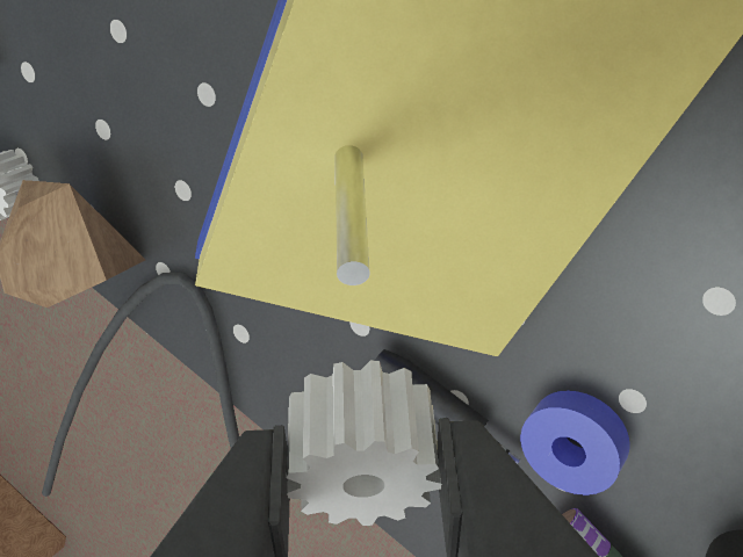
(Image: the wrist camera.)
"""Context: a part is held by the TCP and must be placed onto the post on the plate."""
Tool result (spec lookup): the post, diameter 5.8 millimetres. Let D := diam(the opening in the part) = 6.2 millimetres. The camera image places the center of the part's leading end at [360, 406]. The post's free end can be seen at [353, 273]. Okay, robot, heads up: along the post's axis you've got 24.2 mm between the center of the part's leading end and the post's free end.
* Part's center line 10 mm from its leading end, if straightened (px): [362, 460]
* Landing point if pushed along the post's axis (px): [356, 298]

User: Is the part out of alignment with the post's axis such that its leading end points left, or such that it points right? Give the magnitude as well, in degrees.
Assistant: 0°
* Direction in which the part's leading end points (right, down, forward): [-0.04, -0.70, 0.71]
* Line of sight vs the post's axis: 44°

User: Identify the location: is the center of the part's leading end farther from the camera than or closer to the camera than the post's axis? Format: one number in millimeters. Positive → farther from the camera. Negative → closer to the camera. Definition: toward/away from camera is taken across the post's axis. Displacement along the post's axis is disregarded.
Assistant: 6
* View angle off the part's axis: 53°
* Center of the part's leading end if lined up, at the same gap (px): [357, 382]
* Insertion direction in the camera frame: [-0.04, -0.70, 0.71]
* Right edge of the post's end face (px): [369, 273]
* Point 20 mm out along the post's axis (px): [356, 361]
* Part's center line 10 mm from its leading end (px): [362, 460]

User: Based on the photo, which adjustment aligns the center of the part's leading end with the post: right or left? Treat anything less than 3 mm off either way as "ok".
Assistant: ok
